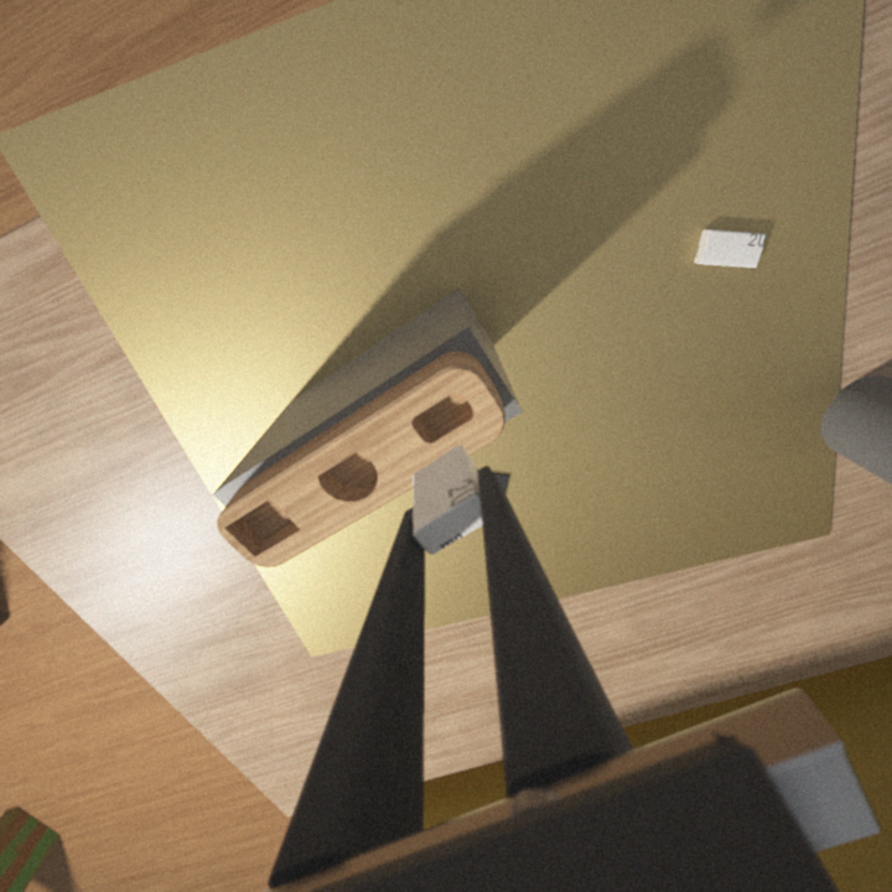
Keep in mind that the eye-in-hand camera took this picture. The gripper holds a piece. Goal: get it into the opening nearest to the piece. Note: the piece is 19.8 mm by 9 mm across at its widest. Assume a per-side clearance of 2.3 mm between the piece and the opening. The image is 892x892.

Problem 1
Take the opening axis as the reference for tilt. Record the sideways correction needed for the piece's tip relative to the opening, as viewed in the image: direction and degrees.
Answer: Right, 4°

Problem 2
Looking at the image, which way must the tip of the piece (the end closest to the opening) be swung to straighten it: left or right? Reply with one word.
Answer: right

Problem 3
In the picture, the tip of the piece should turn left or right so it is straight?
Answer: right

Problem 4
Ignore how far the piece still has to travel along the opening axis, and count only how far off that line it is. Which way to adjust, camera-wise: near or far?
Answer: Near.

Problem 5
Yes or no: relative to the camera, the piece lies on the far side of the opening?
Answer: Yes

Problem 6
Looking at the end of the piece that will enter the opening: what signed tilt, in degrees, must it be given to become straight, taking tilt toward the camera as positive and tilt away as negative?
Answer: 5°
